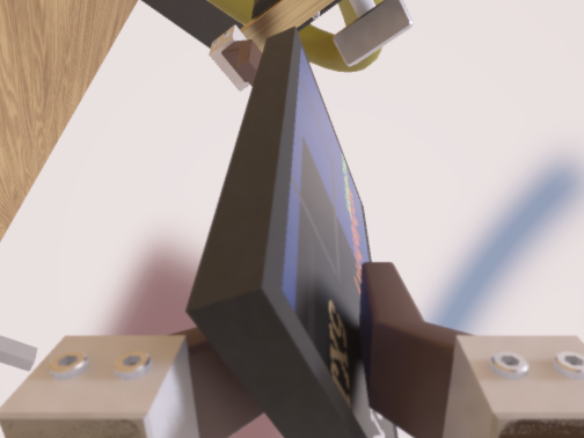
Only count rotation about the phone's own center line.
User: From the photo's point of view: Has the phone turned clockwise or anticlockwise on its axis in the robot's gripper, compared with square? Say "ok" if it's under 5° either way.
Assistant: Anticlockwise
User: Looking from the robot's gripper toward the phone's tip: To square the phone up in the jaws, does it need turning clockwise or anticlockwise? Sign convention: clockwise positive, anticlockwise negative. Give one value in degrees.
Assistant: 21
